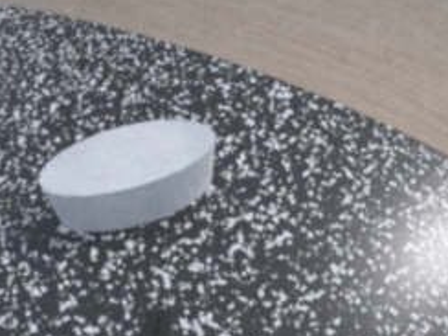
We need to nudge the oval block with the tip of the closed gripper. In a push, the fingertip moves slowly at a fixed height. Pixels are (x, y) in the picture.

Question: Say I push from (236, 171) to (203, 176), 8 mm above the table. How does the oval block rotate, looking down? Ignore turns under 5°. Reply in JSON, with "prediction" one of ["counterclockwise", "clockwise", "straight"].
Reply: {"prediction": "straight"}
